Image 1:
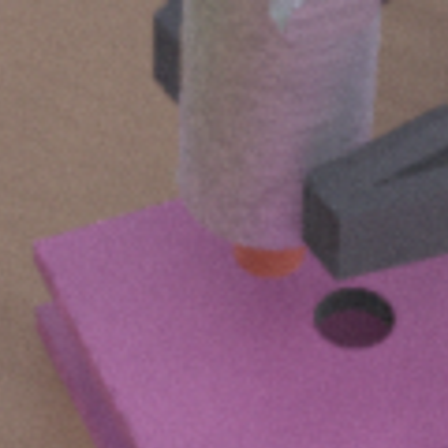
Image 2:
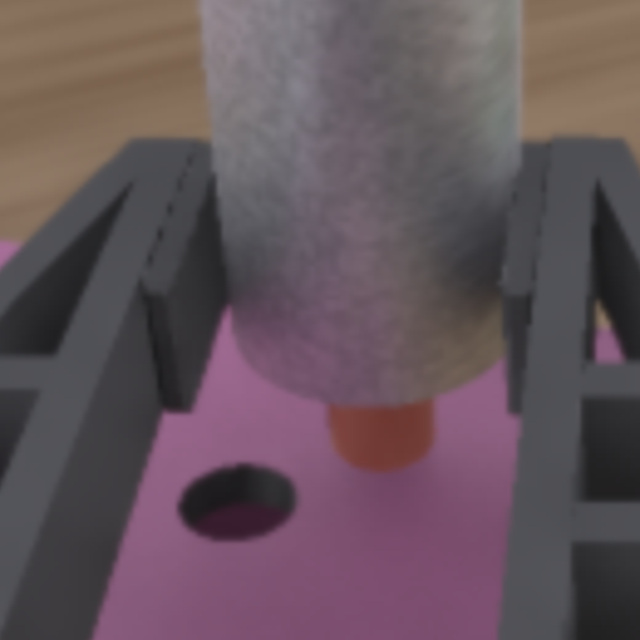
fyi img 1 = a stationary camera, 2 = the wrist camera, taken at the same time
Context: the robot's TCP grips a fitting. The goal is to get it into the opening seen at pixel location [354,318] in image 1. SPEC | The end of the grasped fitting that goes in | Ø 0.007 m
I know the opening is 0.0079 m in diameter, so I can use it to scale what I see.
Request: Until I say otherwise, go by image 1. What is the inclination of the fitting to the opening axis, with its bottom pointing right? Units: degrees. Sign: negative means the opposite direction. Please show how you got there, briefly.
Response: Bottom at [268, 253]
30 mm back along its center line: [280, 23]
If it were straight, that would be at [277, 31]
The difference has a component of 2.6 px right
At about 11.03 px/mm, that's 2.6 / 11.03 = 0.2 mm
Its rear end leans asin(0.2 / 30) = 0° that way
Answer: 0
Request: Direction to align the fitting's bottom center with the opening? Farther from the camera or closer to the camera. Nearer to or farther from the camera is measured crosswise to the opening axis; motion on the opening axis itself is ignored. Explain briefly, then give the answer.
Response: Image 1: bottom at [268, 253], opening at [354, 318]
Image 2: bottom at [383, 438], opening at [237, 502]
Let g be the gap along the axis, d the offset away from image 1's camera, and s the offset to the right in image 1
s ≈ -8.5 mm
In image 1 it looks 5.7 mm out along the axis: 0.65 g + 0.76 d + 0.01 s = 5.7
In image 2 it looks 2.7 mm out along the axis: 0.77 g - 0.5 d - 0.38 s = 2.7
Solving: g = 2.7 mm, d = 5.3 mm
Answer: closer
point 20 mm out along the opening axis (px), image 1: [363, 175]
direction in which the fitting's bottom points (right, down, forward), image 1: [0.00, 0.58, 0.82]
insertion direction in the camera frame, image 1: [0.01, 0.54, 0.84]
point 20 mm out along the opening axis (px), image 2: [201, 242]
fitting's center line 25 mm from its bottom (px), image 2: [364, 106]
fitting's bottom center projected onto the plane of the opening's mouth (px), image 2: [386, 471]
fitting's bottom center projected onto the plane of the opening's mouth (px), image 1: [268, 272]
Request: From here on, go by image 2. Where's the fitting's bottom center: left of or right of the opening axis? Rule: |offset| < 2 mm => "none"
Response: right
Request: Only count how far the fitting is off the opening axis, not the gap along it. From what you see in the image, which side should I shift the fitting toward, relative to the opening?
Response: The left
